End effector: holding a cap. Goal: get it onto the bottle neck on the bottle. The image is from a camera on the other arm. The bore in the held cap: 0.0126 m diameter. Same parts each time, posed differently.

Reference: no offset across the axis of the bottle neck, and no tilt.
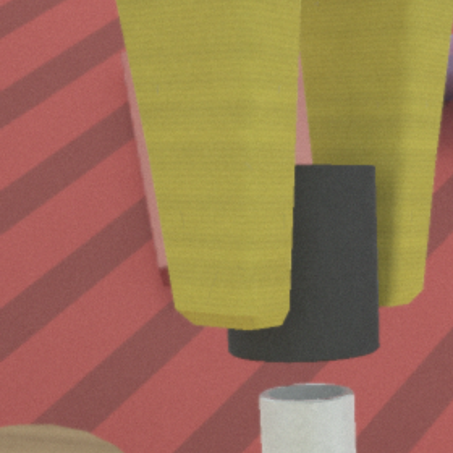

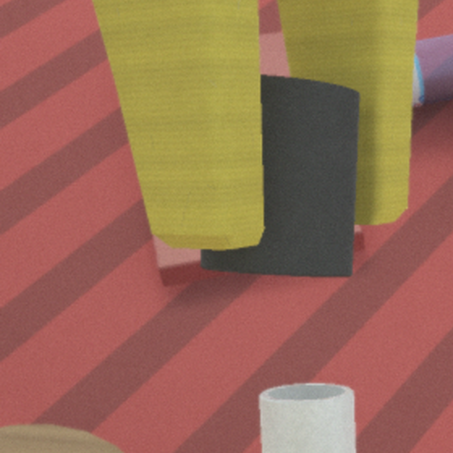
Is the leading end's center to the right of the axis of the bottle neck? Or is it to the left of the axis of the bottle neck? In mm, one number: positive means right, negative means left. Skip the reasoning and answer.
-2.8
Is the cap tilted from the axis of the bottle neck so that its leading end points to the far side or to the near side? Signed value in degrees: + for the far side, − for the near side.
-3.0
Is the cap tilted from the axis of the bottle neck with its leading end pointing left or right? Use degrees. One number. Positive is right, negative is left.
-4.2
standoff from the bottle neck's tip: 14.2 mm

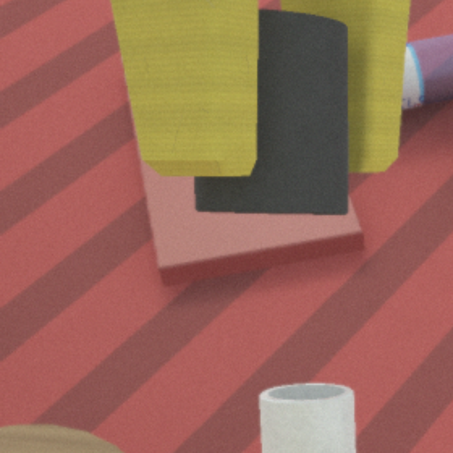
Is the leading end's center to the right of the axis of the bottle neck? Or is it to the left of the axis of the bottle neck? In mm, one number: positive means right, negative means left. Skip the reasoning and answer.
-3.0
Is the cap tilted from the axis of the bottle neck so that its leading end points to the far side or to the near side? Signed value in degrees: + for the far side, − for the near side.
-1.4
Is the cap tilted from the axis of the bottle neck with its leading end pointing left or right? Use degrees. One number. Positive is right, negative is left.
-1.3
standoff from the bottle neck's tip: 21.2 mm

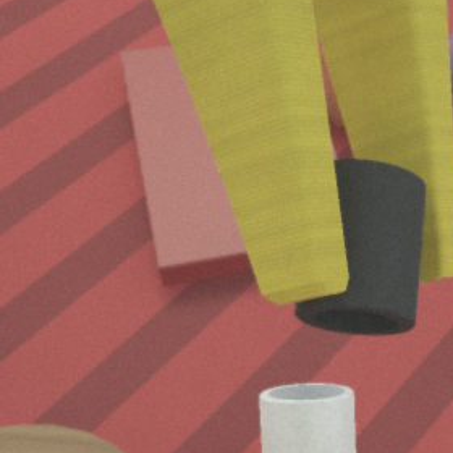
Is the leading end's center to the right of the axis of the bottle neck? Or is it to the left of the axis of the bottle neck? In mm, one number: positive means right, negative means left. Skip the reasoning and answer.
6.6
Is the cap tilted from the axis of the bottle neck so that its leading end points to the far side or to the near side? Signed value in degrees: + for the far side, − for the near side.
-21.6
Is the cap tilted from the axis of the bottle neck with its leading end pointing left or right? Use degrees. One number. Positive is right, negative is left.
-7.0
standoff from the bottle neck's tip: 4.6 mm

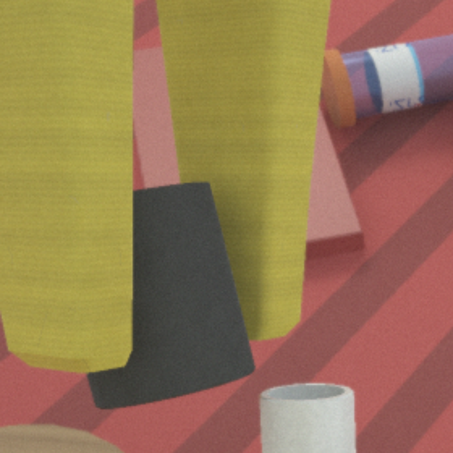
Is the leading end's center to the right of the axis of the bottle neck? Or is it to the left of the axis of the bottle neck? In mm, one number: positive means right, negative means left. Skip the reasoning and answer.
-14.4
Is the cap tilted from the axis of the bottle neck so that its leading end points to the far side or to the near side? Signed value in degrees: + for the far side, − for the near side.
-4.3
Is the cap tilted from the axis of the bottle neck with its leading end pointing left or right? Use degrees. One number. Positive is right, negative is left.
10.7
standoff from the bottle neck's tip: 1.8 mm

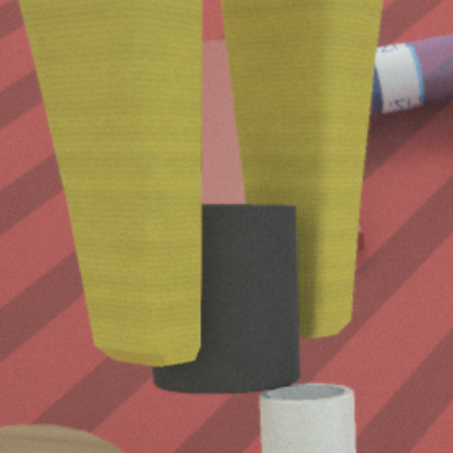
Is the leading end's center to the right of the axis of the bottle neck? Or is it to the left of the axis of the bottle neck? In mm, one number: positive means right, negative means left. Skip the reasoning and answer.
-9.2
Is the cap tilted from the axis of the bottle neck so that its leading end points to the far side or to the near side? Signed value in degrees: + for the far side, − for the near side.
-0.7
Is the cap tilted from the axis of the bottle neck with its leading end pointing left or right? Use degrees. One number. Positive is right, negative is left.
-0.6
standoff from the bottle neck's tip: 0.3 mm

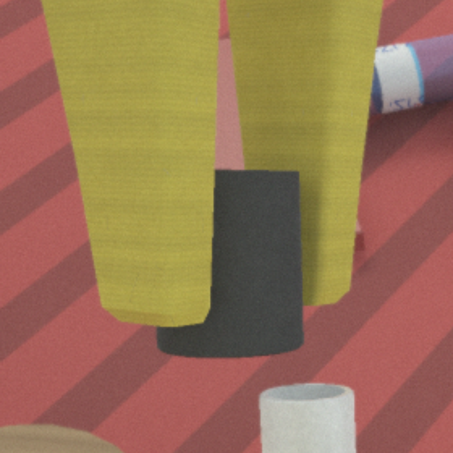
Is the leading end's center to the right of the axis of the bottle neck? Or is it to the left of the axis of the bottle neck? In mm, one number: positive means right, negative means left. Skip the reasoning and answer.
-8.6
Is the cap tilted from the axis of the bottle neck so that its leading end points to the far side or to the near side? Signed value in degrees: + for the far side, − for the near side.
0.5
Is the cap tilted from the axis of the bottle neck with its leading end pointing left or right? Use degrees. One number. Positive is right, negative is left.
-0.6
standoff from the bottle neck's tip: 4.5 mm

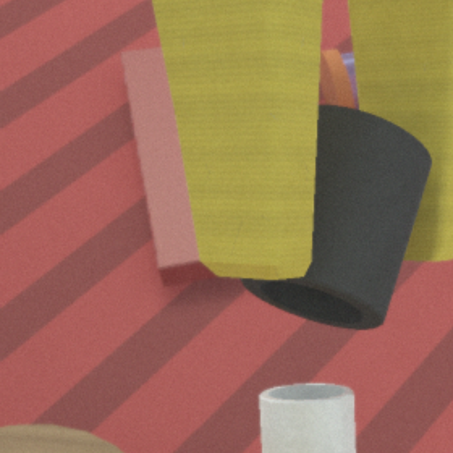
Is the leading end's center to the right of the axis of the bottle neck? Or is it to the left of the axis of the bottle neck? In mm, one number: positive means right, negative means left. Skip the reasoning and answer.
1.0
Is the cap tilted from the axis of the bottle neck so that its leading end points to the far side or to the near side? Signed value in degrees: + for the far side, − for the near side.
-22.6
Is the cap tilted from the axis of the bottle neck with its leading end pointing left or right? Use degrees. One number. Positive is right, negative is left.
-18.8
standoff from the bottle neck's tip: 10.6 mm
